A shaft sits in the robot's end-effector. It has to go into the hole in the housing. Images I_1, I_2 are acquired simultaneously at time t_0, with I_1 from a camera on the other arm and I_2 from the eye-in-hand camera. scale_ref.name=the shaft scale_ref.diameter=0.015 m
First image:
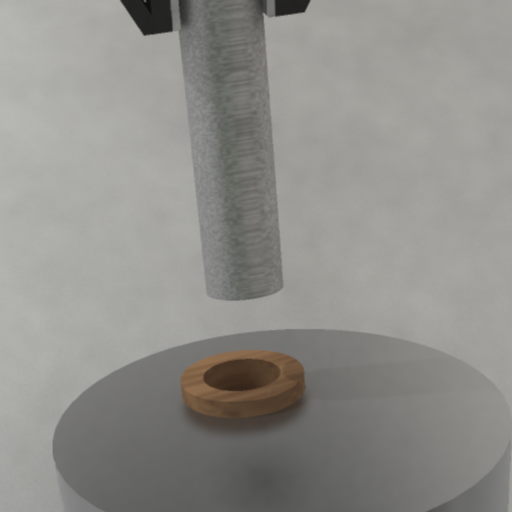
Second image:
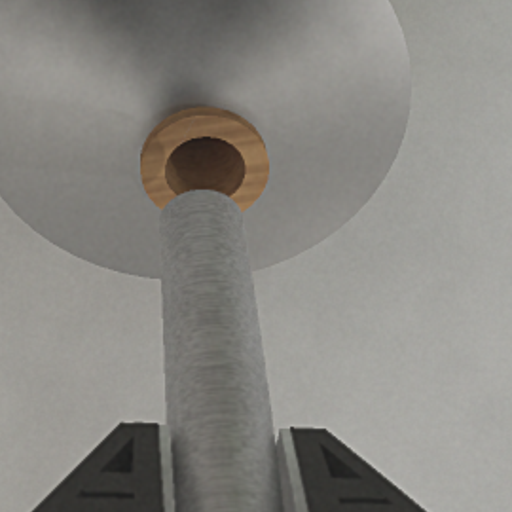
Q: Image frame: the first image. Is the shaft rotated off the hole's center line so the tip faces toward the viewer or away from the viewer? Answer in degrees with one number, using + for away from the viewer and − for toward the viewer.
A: -3

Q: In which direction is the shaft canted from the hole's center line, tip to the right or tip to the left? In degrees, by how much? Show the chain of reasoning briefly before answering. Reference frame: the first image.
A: Tip at (244, 289)
50 mm back along its center line: (219, 14)
If it were straight, that would be at (221, 14)
The difference has a component of 1.2 px to the left
At about 5.83 px/mm, that's 1.2 / 5.83 = 0.2 mm
Its tail end leans asin(0.2 / 50) = 0° that way
So: 0°
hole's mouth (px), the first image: (241, 374)
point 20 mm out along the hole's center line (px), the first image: (233, 281)
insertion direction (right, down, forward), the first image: [0.14, 0.91, 0.40]
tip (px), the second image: (201, 223)
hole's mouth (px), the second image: (205, 171)
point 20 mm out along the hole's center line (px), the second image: (213, 230)
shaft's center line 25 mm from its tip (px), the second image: (210, 322)
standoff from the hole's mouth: 18.1 mm
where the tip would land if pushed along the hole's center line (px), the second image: (194, 170)
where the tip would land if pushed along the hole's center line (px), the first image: (251, 372)

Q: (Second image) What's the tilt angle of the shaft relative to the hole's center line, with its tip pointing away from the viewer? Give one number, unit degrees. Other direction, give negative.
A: -3

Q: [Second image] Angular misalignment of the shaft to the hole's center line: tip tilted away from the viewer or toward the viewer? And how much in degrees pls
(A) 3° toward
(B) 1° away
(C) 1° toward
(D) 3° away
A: A

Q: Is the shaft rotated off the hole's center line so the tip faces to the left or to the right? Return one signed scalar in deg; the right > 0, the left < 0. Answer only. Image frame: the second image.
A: +1

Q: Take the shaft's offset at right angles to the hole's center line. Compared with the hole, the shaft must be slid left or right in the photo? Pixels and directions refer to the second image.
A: Right

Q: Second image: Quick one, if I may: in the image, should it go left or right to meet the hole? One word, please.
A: right
